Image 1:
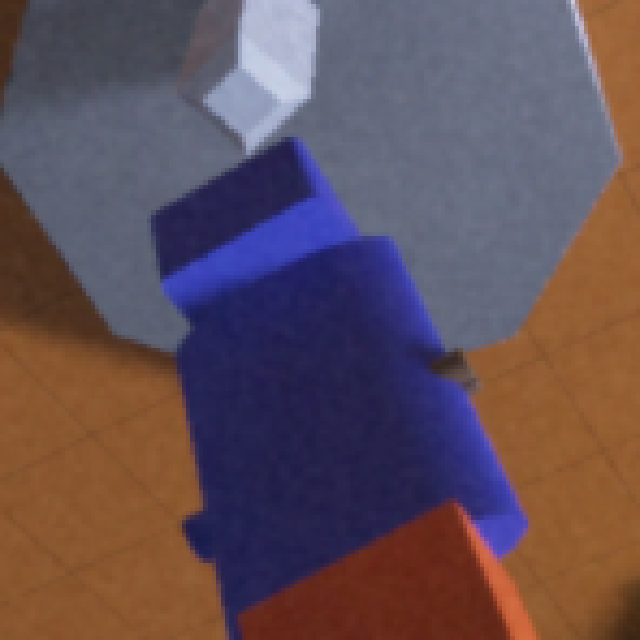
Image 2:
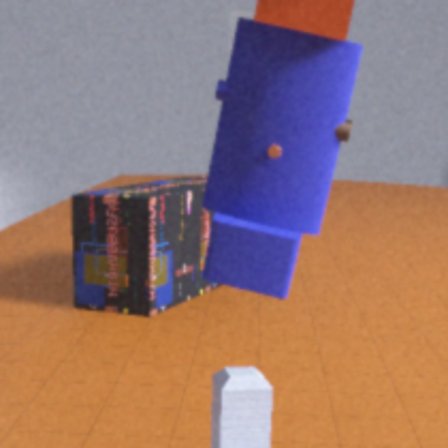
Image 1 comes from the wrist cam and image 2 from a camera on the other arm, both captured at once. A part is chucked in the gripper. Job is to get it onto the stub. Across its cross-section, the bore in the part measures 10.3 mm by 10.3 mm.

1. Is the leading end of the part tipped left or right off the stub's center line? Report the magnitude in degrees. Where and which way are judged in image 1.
Left, 13°
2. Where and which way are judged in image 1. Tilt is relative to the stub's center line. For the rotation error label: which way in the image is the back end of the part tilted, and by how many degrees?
Right, 13°
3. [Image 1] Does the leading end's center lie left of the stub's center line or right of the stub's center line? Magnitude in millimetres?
Right, 3.9 mm
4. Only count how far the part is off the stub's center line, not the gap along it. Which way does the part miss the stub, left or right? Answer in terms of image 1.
right
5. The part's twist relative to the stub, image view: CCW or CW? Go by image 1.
CW
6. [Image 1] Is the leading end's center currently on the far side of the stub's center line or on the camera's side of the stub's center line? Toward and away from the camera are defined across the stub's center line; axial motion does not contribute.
Far side
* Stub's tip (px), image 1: [241, 102]
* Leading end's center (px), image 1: [263, 235]
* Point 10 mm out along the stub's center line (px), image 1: [233, 146]
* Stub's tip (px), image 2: [242, 371]
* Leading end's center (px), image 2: [247, 277]
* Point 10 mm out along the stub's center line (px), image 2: [243, 320]
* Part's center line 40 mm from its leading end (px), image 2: [295, 56]
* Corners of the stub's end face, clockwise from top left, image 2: [224, 367], [253, 366], [260, 375], [230, 376]
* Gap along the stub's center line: 19.1 mm
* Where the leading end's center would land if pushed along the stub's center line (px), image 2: [244, 380]
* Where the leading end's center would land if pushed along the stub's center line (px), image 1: [275, 141]
